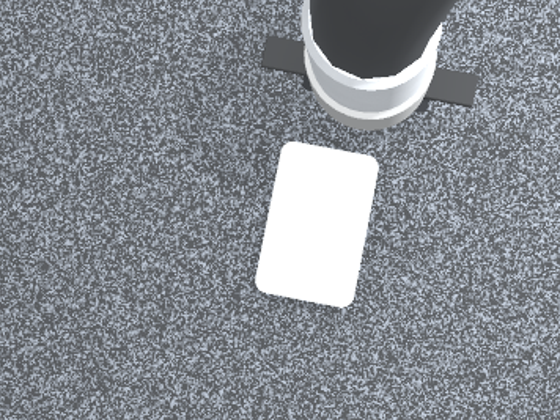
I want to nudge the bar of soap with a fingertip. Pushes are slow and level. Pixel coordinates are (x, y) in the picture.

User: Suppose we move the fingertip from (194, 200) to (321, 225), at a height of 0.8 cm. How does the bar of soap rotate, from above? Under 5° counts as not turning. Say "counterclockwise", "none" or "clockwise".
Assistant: none

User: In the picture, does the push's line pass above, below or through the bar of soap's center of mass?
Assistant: Through it

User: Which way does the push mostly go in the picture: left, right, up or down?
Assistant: right
